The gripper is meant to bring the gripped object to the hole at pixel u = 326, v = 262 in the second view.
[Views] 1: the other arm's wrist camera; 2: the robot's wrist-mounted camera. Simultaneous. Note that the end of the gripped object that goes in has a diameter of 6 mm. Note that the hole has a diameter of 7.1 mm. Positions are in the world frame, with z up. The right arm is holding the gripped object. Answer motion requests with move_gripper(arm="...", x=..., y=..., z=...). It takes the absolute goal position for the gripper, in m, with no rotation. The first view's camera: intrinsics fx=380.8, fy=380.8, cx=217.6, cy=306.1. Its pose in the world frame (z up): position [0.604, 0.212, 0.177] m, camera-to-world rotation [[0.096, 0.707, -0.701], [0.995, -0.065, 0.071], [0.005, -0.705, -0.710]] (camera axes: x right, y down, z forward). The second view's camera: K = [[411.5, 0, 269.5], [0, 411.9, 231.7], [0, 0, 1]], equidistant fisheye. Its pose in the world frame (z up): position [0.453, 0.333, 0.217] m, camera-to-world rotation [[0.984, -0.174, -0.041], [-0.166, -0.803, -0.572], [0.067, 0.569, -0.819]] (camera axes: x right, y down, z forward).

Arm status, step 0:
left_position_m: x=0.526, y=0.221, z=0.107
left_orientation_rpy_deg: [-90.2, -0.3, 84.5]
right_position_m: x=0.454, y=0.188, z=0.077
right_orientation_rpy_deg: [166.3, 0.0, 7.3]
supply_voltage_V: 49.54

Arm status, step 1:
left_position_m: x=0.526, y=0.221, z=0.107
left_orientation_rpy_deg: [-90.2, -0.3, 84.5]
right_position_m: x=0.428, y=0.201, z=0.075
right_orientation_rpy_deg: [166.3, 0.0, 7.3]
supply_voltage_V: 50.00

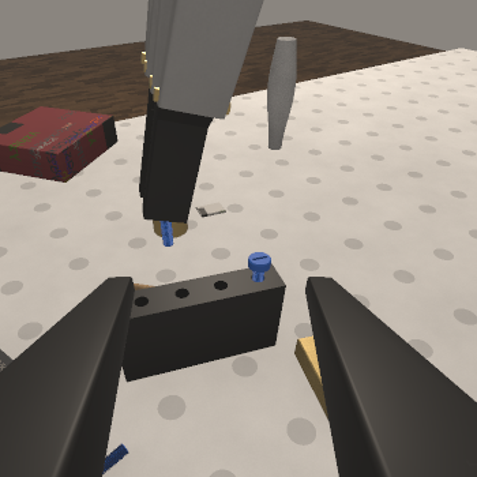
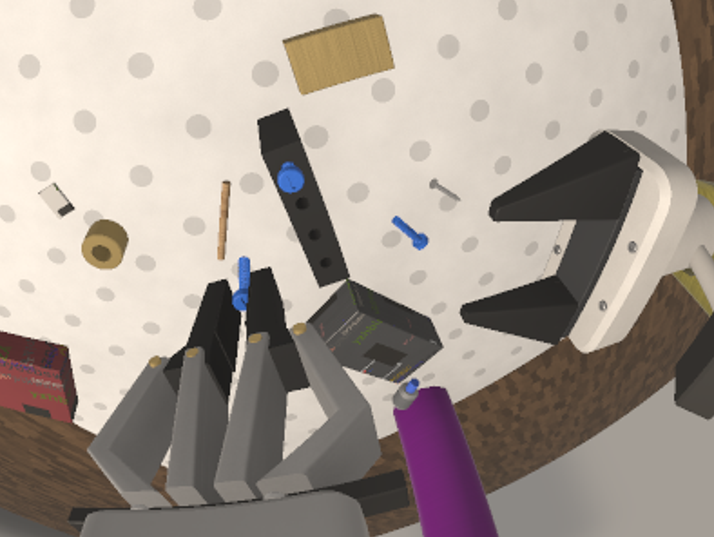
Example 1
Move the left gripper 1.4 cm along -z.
move_gripper(arm="left", x=0.526, y=0.221, z=0.093)
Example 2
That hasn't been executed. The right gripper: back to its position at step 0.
move_gripper(arm="right", x=0.454, y=0.188, z=0.077)
